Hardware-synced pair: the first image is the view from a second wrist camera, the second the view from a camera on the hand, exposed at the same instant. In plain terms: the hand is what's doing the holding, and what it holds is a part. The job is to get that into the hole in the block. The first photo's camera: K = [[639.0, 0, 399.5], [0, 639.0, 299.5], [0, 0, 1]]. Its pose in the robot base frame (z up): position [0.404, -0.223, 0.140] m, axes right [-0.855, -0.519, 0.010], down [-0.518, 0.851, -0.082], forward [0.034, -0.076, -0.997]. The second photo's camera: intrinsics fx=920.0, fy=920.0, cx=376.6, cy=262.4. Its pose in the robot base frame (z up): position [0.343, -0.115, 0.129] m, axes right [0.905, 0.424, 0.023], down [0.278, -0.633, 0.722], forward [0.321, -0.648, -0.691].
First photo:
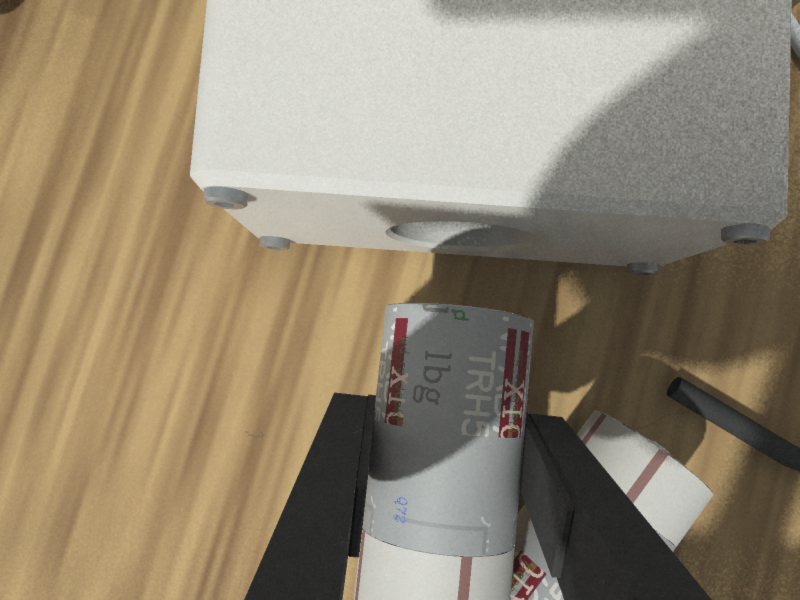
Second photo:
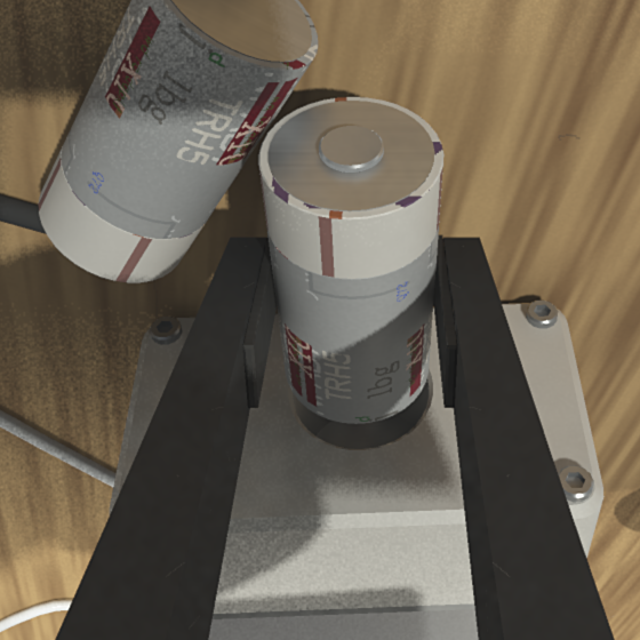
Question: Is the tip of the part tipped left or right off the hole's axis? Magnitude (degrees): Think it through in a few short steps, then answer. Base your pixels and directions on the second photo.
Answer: Tip at (357, 363)
50 mm back along its center line: (351, 152)
If it were straight, that would be at (337, 147)
The difference has a component of 13.0 px right
At about 7.1 px/mm, that's 13.0 / 7.1 = 1.8 mm
Its back end leans asin(1.8 / 50) = 2° that way, so its tip points left
Answer: Left, 2 deg
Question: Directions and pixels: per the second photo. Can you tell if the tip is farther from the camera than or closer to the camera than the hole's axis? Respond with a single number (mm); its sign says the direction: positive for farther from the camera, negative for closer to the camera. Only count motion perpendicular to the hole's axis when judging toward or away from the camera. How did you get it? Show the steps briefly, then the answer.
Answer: The second photo: tip at (357, 363), hole at (360, 387)
The first photo: tip at (459, 312), hole at (461, 237)
Let g be the gap along the axis, d the offset away from the second photo's camera, and s the offset to the right in the second photo
s ≈ -0.3 mm
In the second photo it looks 4.4 mm out along the axis: 0.59 g + 0.81 d = 4.4
In the first photo it looks 13.1 mm out along the axis: 0.98 g + 0.18 d - 0.01 s = 13.1
Solving: g = 14.3 mm, d = -5.0 mm
Answer: -5.0
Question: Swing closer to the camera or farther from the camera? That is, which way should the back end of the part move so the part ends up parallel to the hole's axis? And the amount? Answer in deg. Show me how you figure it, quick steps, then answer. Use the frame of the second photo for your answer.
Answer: If it were straight, the part would be seen about 38° from end-on
It's seen about 36° from end-on
Its back end leans 38 - 36 = 2° closer to the camera, so its tip points farther from the camera
Answer: Farther, 2 deg
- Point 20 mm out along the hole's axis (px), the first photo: (454, 345)
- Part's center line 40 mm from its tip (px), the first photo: (436, 546)
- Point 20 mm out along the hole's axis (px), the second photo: (355, 322)
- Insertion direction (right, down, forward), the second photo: [0.04, 0.69, 0.72]
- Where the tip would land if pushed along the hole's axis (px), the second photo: (361, 408)
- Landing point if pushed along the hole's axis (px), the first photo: (464, 232)
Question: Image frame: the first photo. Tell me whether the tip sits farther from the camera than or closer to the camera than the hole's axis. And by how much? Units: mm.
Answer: Closer, 4.9 mm
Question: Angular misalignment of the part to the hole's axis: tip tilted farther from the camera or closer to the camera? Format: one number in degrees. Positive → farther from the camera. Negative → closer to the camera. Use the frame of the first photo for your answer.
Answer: +2
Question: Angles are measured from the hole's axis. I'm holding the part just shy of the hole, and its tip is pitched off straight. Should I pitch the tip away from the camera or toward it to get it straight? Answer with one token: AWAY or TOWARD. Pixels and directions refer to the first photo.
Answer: TOWARD
